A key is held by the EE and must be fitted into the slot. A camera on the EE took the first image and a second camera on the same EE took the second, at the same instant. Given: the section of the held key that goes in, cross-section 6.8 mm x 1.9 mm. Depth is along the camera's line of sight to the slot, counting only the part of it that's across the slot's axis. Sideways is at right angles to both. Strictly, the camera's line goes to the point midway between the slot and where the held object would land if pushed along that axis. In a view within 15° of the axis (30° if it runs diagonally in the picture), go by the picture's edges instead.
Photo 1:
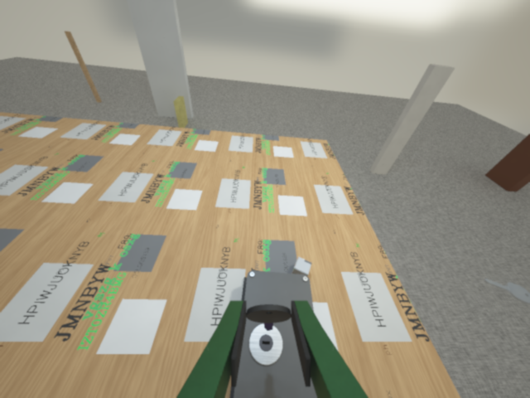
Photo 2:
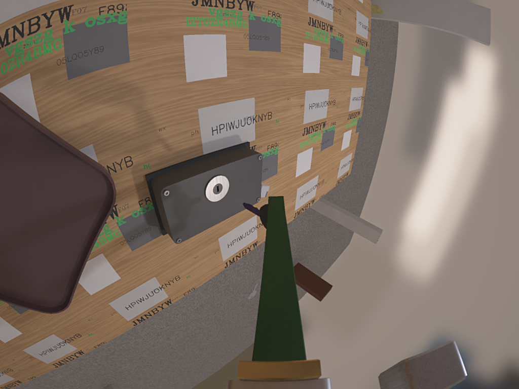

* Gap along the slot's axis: 41 mm
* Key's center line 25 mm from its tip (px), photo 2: [262, 214]
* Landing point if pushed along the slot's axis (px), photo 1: [263, 341]

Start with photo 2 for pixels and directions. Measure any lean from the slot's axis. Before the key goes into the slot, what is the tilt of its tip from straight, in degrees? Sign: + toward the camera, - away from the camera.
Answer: -5°

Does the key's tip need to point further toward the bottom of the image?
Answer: No
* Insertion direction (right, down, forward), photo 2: [-0.70, -0.41, 0.59]
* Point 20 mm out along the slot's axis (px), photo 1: [268, 337]

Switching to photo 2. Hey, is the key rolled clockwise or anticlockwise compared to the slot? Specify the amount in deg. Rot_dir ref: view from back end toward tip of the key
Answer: Hard to tell from this view: probably between 15° clockwise and 14° anticlockwise. A closer look or another angle would help.
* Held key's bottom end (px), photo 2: [243, 203]
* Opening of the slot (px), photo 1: [266, 342]
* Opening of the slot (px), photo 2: [217, 188]
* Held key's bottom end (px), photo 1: [268, 329]
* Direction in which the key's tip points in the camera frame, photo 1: [0.00, 0.72, 0.70]
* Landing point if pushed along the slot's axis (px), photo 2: [218, 186]
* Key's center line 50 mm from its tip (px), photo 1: [268, 307]
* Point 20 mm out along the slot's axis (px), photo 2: [229, 196]

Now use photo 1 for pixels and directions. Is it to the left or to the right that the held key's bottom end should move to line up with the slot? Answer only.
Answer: Right

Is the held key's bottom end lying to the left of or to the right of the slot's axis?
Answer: Left
